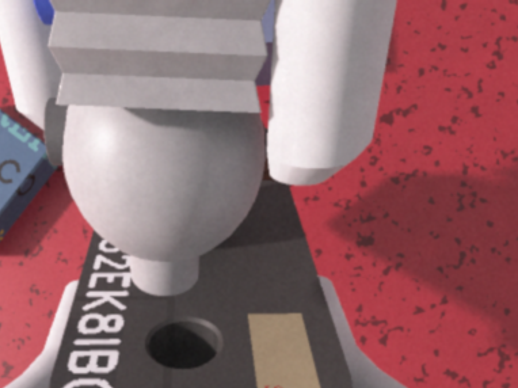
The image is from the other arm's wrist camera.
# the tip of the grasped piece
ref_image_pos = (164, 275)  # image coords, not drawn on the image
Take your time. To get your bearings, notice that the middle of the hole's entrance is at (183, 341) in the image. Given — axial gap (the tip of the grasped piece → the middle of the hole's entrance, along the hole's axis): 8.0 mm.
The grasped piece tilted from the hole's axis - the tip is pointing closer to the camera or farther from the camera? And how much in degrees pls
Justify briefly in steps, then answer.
Tip at (164, 275)
20 mm back along its center line: (164, 71)
If it were straight, that would be at (150, 68)
The difference has a component of 2.6 px closer to the camera
At about 3.37 px/mm, that's 2.6 / 3.37 = 0.8 mm
Its rear end leans asin(0.8 / 20) = 2° that way, so its tip points farther from the camera
So: Farther, 2 degrees
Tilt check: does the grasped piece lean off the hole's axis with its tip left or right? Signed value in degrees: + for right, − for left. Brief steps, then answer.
Tip at (164, 275)
20 mm back along its center line: (164, 71)
If it were straight, that would be at (150, 68)
The difference has a component of 14.0 px right
At about 12.65 px/mm, that's 14.0 / 12.65 = 1.1 mm
Its rear end leans asin(1.1 / 20) = 3° that way, so its tip points left
So: -3
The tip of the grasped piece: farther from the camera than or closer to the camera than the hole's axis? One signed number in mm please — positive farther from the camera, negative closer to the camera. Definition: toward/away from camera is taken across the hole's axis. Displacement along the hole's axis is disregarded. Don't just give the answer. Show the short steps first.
Tip at (164, 275), hole at (183, 341)
Gap along the axis ≈ 8.0 mm
Pushed straight in, it lands at (168, 333)
Its miss has a component of 8.7 px farther from the camera
Scale that way ≈ 5.83 px/mm
Offset = 8.7 / 5.83 = 1.5 mm
So: +1.5
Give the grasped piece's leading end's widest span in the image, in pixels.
67 px
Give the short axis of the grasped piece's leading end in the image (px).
40 px
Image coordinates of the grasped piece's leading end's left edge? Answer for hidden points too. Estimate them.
(131, 276)
